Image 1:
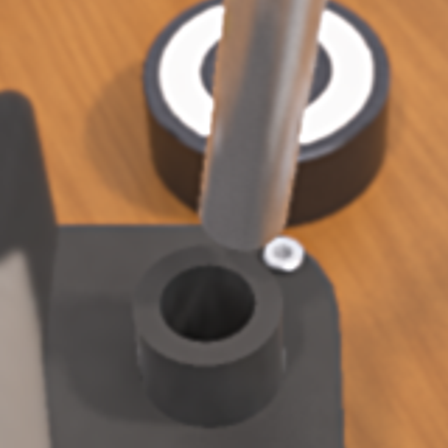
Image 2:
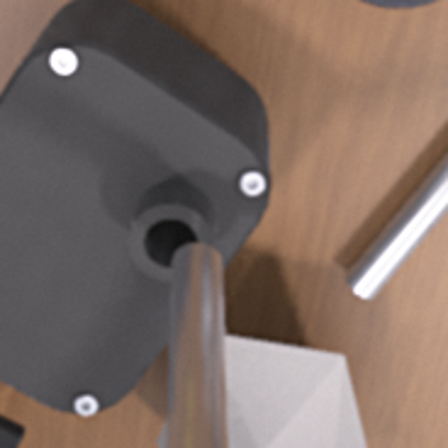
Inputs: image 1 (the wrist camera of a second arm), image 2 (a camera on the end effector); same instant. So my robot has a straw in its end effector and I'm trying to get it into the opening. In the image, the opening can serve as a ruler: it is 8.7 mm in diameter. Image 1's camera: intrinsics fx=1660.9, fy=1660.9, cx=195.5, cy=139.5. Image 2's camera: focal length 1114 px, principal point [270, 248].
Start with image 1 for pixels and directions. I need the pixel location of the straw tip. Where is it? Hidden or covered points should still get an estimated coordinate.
[242, 214]
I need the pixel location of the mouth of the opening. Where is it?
[207, 303]
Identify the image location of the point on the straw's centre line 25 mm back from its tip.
[270, 25]
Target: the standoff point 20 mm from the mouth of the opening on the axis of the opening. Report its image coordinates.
[197, 155]
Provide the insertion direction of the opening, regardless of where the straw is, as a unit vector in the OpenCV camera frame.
[0.05, 0.68, 0.74]
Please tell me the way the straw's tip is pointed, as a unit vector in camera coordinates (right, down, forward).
[-0.06, 0.61, 0.79]
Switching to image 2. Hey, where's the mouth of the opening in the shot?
[171, 243]
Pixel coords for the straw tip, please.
[197, 263]
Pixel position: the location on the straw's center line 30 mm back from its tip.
[197, 392]
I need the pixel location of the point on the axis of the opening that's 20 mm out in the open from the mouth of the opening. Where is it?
[161, 302]
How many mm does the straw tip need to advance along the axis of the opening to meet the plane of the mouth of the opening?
8.7 mm
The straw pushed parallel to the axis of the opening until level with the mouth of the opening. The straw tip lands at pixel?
[199, 239]
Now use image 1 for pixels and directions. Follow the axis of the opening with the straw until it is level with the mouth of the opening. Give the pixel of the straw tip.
[244, 275]
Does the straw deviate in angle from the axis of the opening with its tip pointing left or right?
Left
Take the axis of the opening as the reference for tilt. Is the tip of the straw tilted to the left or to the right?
The tip is tilted to the left.
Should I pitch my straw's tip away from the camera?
No.
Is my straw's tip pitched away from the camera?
Yes.
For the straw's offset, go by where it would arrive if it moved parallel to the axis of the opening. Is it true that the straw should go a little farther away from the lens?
No
